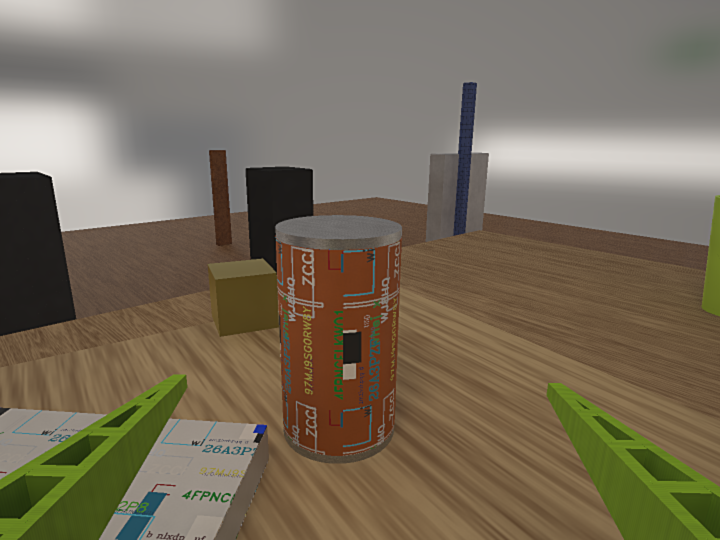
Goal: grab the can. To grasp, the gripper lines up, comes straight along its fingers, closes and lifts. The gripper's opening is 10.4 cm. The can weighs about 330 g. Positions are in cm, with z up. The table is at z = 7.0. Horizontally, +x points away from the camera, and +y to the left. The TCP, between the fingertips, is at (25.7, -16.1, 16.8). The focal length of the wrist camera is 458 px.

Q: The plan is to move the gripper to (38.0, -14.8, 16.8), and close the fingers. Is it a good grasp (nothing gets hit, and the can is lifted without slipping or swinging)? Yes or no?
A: Yes
